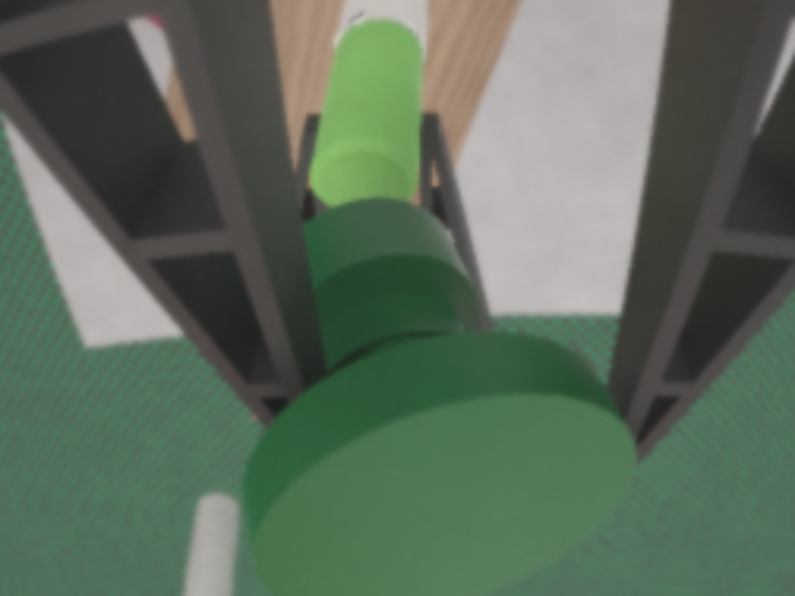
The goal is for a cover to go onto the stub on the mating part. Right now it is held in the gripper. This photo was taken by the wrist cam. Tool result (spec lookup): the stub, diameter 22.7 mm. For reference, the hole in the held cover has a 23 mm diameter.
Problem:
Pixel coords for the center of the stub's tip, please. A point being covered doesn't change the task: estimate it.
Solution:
(363, 184)
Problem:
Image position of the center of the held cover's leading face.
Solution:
(364, 271)
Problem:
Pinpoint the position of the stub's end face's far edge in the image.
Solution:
(360, 215)
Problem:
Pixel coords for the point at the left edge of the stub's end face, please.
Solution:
(318, 181)
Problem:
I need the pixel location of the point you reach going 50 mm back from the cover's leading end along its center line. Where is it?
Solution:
(438, 486)
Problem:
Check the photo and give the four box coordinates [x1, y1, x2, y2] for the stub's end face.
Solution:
[318, 150, 408, 215]
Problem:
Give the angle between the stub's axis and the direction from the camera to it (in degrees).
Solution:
41°
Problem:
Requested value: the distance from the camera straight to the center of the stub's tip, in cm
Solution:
15.3 cm
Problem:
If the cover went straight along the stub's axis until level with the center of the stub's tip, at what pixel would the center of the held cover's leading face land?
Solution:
(372, 190)
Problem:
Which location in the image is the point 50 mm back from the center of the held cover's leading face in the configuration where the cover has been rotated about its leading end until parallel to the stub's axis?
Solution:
(346, 518)
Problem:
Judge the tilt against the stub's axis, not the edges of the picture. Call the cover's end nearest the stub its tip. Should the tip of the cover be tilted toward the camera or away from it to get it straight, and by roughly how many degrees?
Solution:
Toward the camera, 10°
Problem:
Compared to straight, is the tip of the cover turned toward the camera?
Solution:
No
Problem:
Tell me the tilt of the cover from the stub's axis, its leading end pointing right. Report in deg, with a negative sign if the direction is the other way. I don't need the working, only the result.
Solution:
-15
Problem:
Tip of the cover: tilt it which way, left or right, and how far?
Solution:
15° to the right
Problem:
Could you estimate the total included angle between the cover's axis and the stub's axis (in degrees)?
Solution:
18°
